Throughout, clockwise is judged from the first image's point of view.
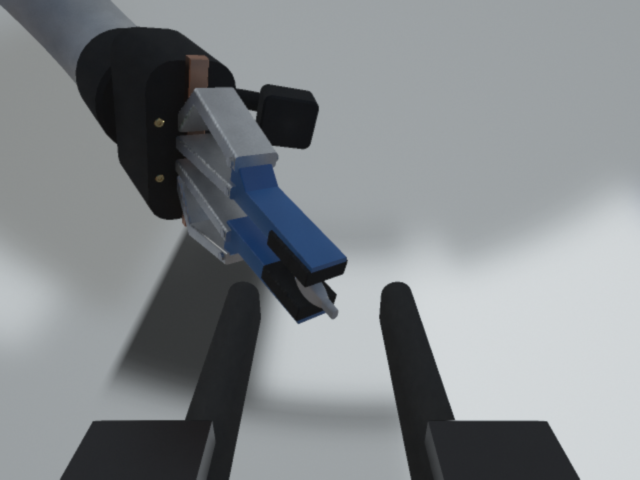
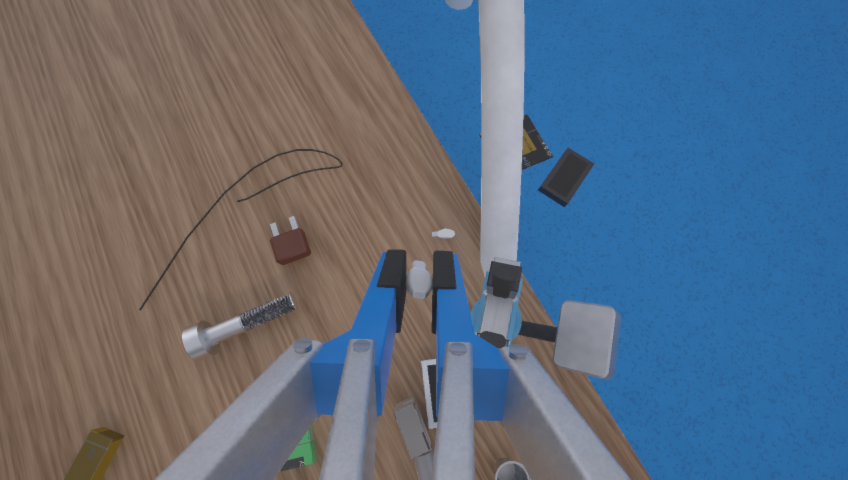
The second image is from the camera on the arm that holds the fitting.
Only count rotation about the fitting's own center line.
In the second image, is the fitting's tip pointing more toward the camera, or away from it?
Away
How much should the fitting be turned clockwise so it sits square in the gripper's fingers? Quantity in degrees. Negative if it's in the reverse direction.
11.1
